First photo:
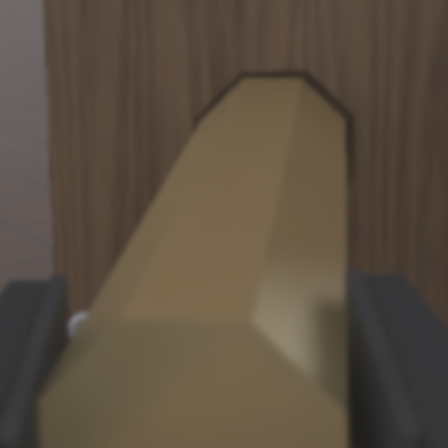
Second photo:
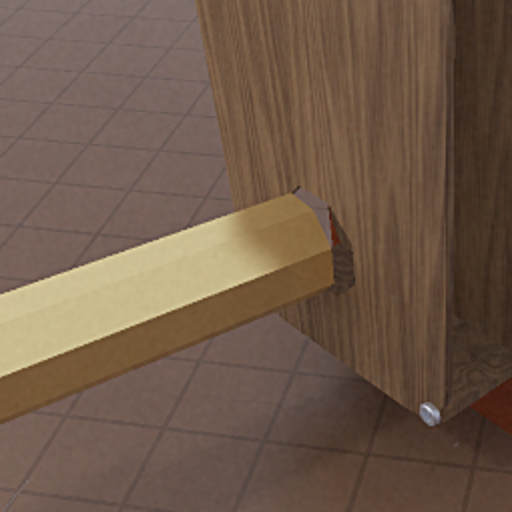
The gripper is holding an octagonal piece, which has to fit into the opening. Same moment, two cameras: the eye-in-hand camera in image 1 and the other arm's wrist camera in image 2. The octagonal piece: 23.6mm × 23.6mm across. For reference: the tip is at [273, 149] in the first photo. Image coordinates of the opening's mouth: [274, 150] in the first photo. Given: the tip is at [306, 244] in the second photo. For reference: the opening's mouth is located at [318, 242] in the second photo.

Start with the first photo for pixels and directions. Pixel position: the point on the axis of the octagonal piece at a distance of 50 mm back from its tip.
[252, 229]
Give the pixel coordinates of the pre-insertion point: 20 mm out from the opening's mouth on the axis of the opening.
[282, 181]
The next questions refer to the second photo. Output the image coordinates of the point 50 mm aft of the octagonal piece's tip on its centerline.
[116, 316]
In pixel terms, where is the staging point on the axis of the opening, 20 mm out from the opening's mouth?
[253, 276]
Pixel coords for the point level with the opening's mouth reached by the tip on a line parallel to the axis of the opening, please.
[317, 238]
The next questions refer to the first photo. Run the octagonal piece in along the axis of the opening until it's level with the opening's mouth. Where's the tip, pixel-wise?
[271, 144]
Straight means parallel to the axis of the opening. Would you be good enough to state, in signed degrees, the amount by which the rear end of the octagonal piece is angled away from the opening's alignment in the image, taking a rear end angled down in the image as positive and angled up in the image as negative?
-1.8°
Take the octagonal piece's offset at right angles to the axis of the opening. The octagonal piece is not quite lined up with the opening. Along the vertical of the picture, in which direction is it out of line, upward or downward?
Upward
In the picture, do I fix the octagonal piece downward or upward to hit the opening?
Fix it downward in the picture.
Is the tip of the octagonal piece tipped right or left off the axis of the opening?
Right
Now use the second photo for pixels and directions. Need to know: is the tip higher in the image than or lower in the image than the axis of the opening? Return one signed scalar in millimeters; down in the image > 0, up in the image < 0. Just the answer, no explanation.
-1
